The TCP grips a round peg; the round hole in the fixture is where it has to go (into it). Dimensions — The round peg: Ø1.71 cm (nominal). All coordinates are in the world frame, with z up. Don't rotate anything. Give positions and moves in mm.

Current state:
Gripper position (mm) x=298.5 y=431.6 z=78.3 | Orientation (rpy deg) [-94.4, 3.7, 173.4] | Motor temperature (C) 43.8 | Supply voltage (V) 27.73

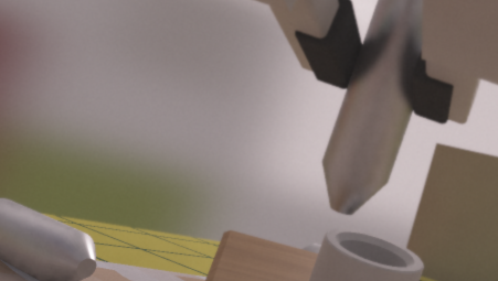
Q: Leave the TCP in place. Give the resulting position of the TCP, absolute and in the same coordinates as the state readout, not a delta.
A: x=298.5 y=431.6 z=78.3
